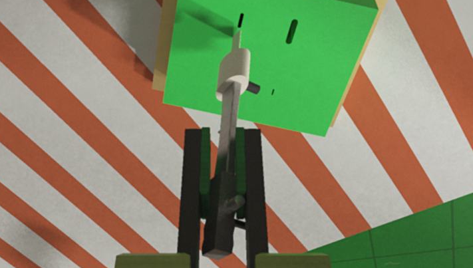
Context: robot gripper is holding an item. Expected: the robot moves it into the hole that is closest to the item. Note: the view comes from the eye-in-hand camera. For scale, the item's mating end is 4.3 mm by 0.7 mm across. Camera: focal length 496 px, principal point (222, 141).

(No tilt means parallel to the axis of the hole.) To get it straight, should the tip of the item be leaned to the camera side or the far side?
Lean it 18° to the far side.

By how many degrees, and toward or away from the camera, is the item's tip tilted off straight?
18 degrees, toward the camera.

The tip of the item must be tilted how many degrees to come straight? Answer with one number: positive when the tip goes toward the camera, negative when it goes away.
-18°

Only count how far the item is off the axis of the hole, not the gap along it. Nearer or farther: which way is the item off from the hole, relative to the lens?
Farther

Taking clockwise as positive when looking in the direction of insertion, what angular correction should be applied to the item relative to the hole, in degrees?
-21°

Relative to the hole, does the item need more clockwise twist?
No.

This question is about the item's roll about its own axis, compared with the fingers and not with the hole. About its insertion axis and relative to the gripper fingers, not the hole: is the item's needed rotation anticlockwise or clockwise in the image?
anticlockwise
